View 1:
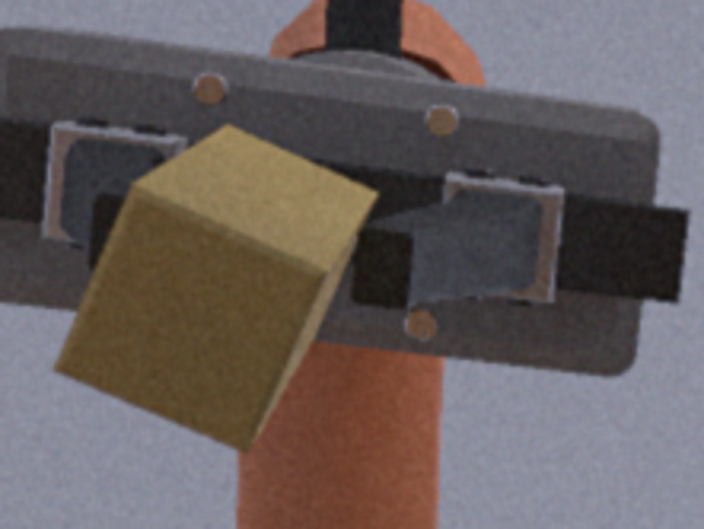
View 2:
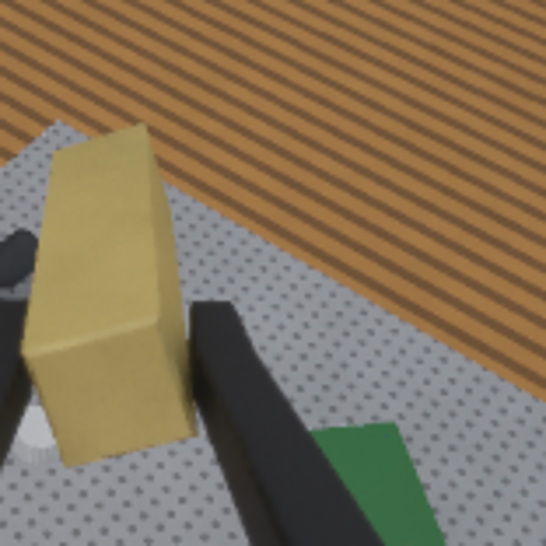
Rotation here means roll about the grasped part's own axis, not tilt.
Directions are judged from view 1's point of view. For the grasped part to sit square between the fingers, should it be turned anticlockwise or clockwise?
Anticlockwise
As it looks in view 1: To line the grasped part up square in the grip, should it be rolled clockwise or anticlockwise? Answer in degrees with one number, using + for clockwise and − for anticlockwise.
-18
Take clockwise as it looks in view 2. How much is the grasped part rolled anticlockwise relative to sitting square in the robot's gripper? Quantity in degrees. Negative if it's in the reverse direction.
+18
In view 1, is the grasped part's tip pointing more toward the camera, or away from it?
Toward
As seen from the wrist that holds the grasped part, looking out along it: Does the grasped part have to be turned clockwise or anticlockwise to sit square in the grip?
Clockwise
